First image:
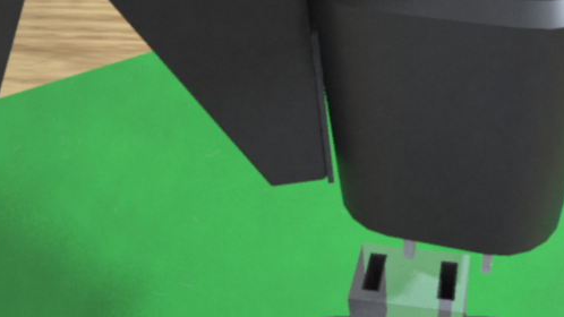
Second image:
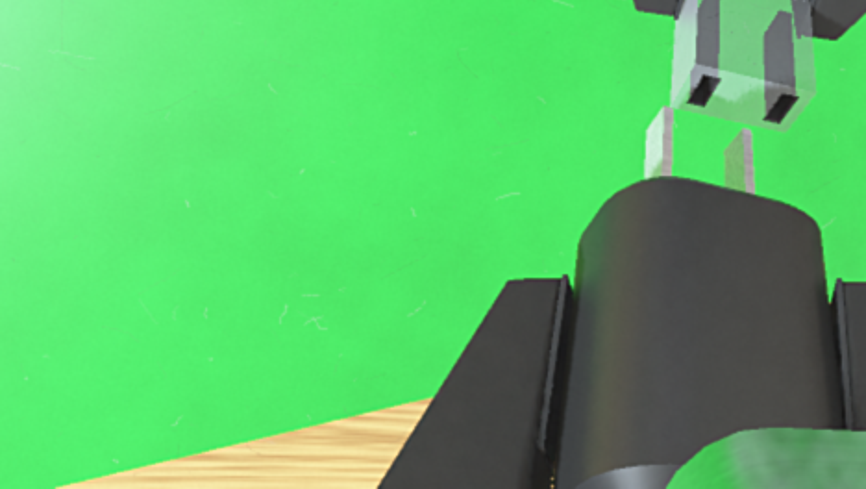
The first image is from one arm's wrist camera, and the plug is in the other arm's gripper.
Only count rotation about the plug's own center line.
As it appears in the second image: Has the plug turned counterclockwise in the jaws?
No

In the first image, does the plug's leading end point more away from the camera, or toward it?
Away
